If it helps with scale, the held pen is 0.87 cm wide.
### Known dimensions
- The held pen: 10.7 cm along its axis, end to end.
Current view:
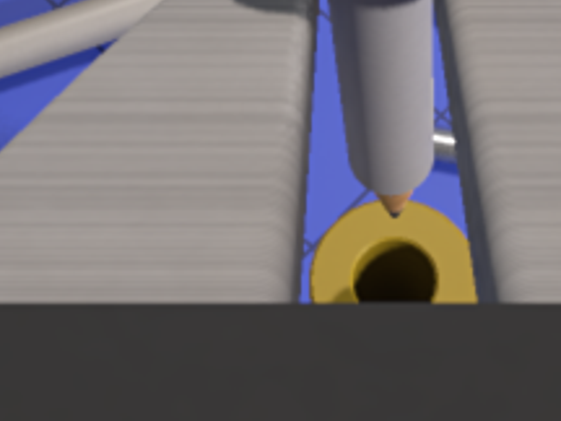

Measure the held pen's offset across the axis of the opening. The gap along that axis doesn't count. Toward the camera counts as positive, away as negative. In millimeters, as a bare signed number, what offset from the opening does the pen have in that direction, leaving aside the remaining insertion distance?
-5.1

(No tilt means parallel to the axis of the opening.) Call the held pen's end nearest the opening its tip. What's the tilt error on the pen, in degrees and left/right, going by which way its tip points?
3° right

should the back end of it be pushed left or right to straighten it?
right

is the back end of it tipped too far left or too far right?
left
